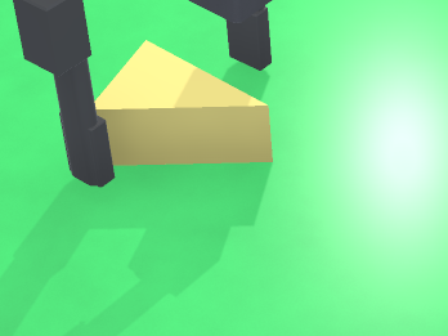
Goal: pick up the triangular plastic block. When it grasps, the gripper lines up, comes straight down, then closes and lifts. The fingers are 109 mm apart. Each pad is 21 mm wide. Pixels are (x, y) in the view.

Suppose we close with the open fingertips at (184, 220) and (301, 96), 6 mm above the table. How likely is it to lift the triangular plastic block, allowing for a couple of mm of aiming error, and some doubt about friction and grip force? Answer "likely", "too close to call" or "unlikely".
likely
